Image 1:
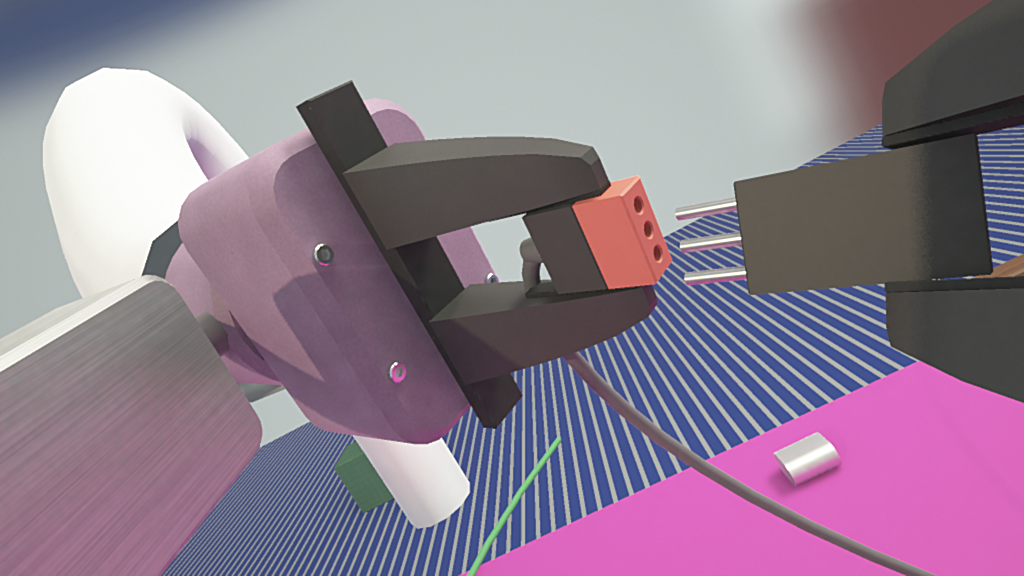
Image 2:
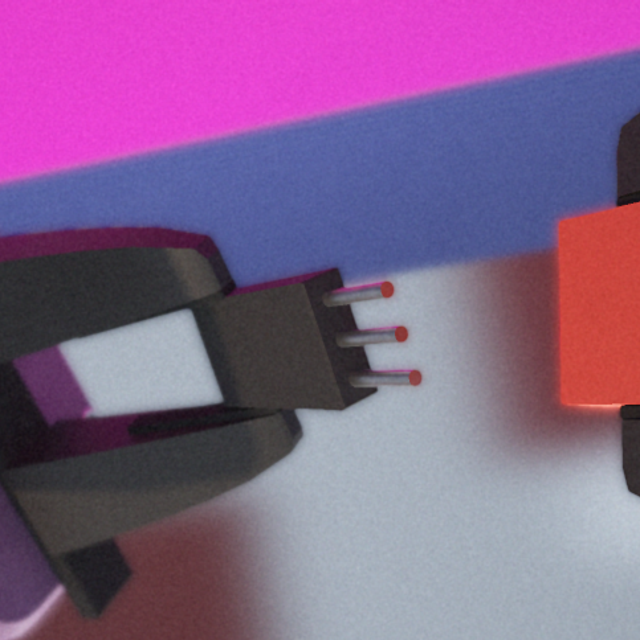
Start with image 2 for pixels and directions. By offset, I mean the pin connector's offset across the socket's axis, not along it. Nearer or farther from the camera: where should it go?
farther
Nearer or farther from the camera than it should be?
nearer
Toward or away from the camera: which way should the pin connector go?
Away from the camera
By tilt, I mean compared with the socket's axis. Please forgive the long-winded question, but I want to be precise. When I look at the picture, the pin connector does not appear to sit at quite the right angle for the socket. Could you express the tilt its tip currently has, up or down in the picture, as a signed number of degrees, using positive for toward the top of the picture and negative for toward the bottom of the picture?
-2°
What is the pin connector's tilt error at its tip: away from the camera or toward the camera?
The tip is off by 6° toward the camera.
